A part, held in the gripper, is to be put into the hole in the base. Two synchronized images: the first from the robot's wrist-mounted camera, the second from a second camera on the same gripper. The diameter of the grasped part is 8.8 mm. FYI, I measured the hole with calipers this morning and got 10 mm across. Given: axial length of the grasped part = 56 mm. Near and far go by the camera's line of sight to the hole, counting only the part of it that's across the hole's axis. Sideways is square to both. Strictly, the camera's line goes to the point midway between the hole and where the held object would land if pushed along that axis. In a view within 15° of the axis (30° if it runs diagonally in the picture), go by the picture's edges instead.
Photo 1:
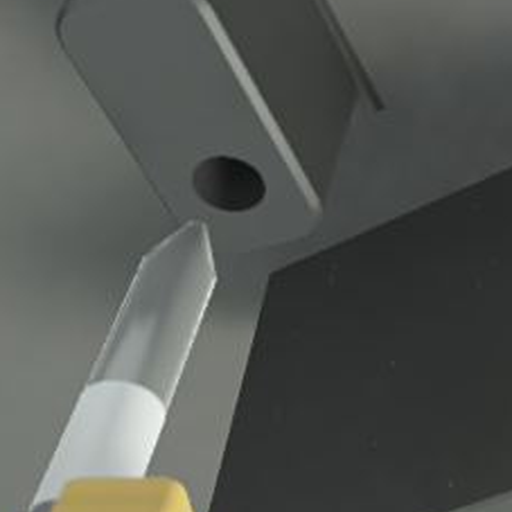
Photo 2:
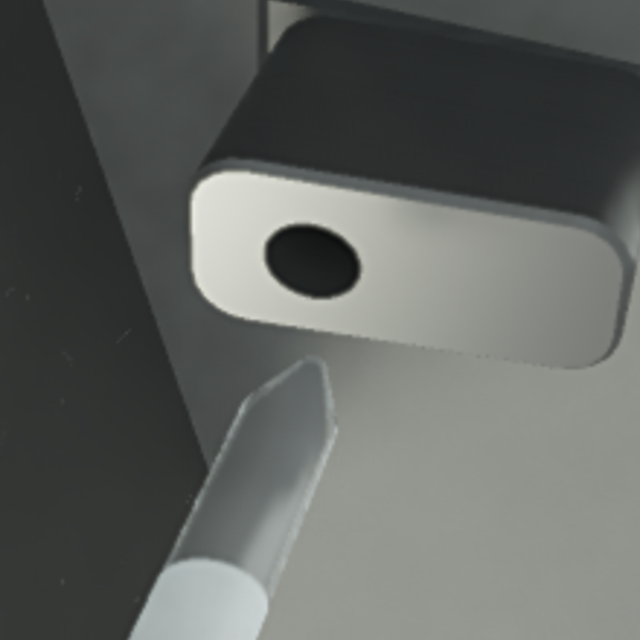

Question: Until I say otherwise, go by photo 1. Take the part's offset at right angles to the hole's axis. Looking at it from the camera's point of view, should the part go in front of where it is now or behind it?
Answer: behind
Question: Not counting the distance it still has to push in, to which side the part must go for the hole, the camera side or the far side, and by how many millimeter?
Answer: To the far side, 4 mm.
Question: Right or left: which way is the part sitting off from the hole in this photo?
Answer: left
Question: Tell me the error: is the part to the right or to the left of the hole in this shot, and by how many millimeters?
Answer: To the left, 2 millimeters
